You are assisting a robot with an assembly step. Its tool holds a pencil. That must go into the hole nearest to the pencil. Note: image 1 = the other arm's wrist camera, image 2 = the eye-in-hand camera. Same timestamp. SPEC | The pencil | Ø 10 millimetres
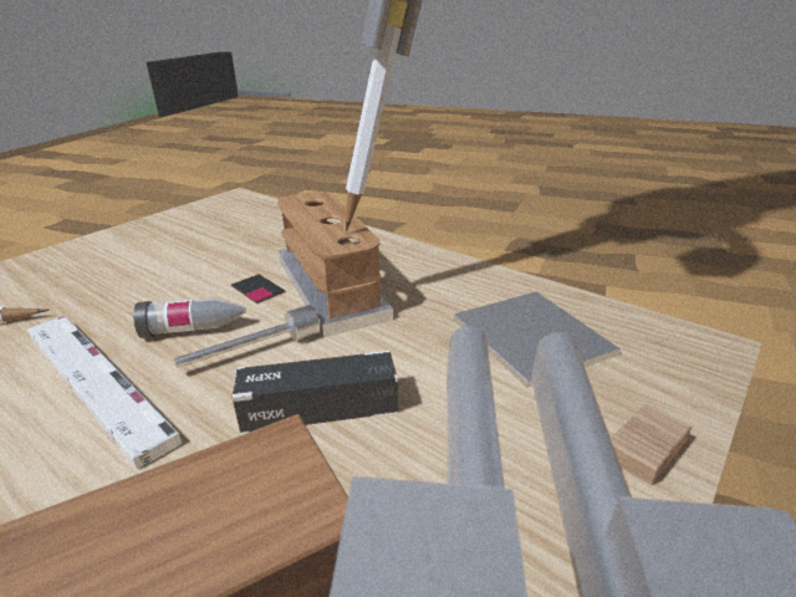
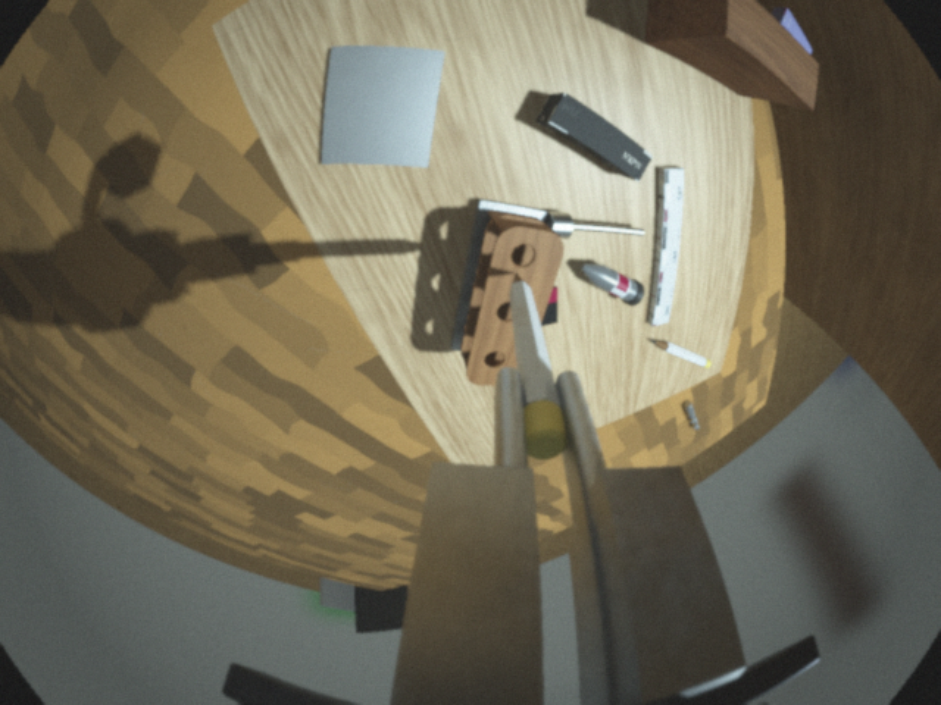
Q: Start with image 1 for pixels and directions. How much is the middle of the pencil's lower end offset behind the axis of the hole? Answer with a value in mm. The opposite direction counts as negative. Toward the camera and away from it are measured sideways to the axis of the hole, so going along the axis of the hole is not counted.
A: 9.8
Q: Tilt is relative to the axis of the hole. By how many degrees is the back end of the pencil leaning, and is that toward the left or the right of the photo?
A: 15°, toward the right.
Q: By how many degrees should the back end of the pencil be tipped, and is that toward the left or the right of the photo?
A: 15°, toward the left.
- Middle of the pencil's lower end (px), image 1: (346, 230)
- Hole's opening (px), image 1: (349, 240)
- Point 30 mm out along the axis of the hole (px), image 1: (346, 187)
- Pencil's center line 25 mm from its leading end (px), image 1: (355, 188)
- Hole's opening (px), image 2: (523, 256)
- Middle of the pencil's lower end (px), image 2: (516, 274)
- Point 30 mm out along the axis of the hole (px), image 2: (544, 282)
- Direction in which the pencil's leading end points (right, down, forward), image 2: [0.07, -0.53, 0.84]
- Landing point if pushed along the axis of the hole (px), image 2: (515, 272)
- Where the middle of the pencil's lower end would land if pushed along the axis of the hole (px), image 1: (346, 233)
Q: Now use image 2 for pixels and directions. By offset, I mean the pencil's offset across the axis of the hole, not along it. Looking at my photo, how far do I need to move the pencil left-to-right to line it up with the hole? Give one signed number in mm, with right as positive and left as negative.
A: +3.4 mm
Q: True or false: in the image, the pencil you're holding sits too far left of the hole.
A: True
